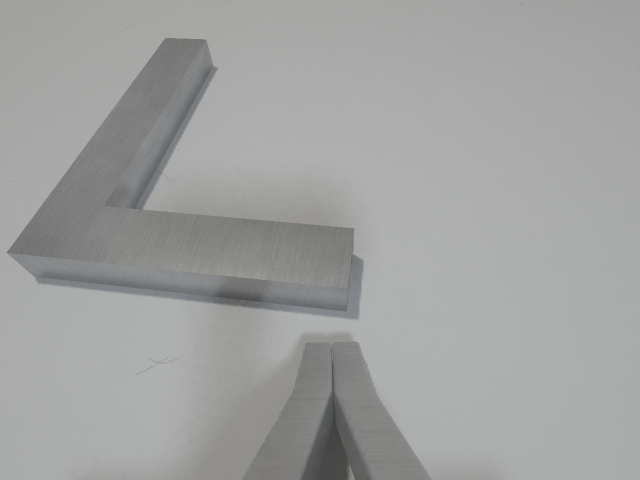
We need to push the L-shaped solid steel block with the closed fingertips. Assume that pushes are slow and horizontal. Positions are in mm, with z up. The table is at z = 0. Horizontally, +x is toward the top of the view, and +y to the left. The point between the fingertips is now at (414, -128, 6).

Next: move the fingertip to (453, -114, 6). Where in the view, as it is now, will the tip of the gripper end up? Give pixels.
(295, 258)

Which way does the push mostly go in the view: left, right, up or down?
up

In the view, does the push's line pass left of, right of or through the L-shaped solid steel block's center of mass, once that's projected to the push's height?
Right of it

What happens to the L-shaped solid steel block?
It slides, and turns counterclockwise by about 10° (seen from above).

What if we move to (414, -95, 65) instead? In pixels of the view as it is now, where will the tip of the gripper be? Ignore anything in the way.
(170, 253)

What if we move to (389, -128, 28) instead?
(333, 427)
